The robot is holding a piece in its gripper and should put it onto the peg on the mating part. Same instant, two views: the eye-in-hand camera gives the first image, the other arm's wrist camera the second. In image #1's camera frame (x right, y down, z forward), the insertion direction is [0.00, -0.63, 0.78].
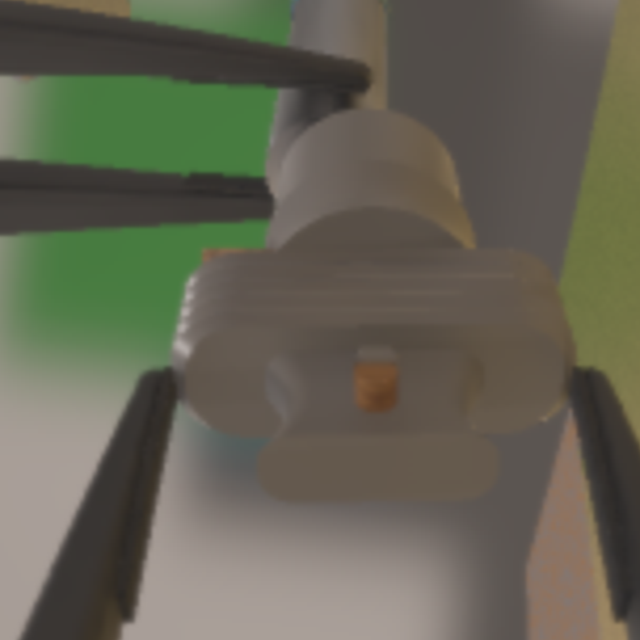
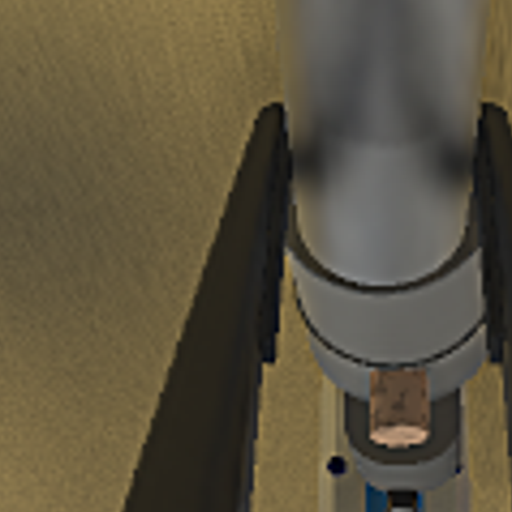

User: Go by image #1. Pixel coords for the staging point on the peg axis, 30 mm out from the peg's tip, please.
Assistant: [319, 282]
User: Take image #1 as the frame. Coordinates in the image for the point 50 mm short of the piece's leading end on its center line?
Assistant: [375, 389]
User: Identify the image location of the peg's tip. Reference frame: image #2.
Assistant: [382, 212]
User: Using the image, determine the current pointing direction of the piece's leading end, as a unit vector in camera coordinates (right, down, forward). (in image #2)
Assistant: [-0.08, -0.63, -0.77]
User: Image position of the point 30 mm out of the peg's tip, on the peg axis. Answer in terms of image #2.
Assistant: [382, 331]
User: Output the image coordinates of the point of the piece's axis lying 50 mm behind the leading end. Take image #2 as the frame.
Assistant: [407, 363]
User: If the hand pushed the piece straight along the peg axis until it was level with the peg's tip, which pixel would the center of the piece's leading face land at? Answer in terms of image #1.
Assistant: [367, 169]
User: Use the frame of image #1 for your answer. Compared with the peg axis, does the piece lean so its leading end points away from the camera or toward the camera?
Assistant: Away
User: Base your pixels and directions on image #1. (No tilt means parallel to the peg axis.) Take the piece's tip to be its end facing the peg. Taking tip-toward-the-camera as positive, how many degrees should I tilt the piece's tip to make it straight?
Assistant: 4 degrees
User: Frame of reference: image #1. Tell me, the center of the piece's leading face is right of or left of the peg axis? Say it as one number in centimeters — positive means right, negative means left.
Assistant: 0.63
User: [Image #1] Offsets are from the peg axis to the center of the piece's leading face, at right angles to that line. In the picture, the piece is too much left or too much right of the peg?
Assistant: Too much right
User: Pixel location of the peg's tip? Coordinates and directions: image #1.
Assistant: [327, 171]
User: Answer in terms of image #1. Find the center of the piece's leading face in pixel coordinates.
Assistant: [367, 190]
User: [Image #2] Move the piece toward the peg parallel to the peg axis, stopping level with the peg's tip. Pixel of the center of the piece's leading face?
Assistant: [384, 168]
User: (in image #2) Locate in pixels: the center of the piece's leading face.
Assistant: [384, 198]
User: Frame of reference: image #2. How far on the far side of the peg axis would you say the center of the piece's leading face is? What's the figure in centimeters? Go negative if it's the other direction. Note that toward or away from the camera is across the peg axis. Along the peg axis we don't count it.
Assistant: 0.63
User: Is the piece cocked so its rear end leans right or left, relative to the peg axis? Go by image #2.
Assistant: Right
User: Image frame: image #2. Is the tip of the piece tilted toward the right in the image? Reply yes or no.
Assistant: no
